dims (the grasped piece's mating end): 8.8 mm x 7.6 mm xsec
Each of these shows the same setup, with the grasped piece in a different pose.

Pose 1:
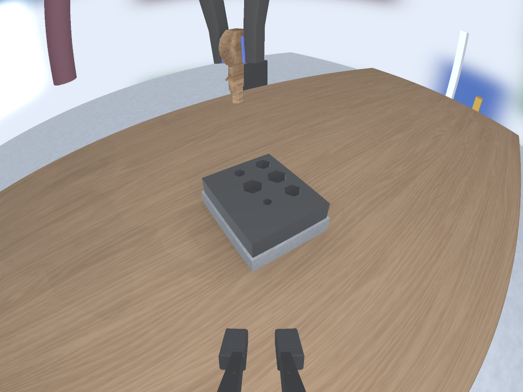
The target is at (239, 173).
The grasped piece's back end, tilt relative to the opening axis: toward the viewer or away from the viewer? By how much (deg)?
3° toward
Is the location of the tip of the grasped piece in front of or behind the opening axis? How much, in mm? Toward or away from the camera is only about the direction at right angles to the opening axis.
2 mm in front

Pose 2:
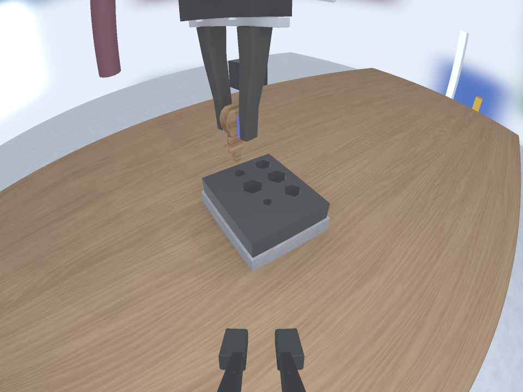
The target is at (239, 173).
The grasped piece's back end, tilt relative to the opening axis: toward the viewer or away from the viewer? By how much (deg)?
9° toward
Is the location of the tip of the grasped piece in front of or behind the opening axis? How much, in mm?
5 mm behind

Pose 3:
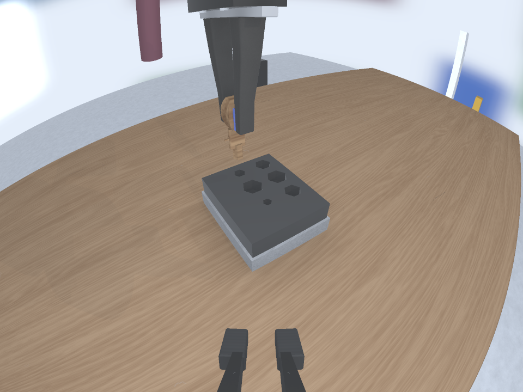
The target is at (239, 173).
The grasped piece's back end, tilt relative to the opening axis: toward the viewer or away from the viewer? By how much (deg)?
0°
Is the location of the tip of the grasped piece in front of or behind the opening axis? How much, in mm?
0 mm

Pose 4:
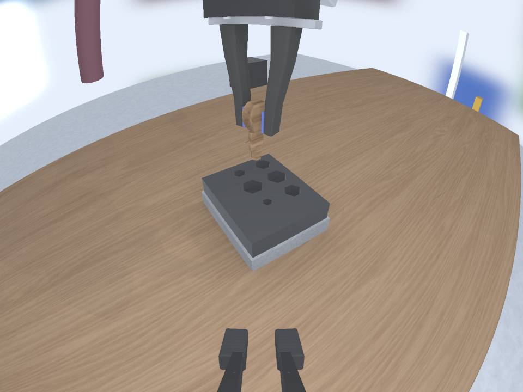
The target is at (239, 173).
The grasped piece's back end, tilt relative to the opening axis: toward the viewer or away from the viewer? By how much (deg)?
2° toward
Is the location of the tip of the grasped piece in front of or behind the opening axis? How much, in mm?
8 mm behind
